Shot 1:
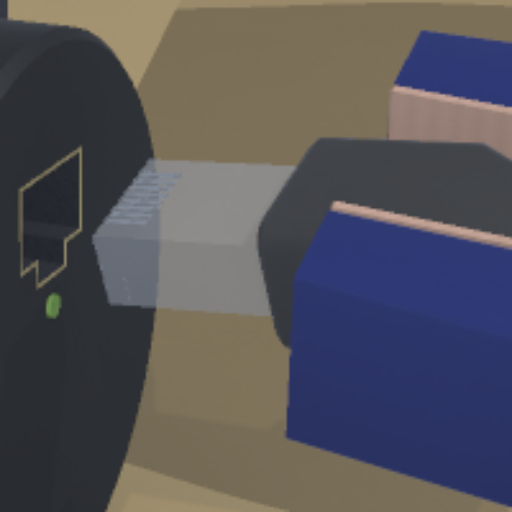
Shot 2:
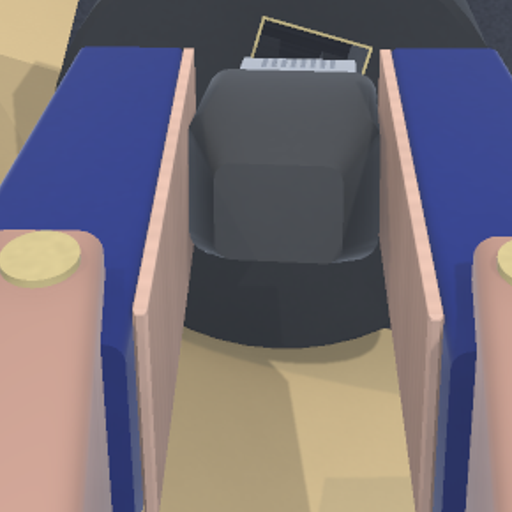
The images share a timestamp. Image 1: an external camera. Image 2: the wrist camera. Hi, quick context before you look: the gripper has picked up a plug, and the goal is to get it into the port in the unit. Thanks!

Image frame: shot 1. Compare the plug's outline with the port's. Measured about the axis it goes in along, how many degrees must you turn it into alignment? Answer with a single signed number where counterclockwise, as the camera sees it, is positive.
-16 degrees
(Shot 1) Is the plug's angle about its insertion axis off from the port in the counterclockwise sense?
Yes.
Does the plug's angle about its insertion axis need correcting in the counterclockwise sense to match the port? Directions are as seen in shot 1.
No.
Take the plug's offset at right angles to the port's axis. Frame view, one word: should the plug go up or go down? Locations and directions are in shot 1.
up
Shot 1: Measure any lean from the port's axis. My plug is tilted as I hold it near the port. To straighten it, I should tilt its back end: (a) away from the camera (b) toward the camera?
a
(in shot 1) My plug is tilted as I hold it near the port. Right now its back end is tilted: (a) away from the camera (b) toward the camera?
b
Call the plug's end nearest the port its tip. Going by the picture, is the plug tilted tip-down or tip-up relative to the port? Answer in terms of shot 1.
tip-down
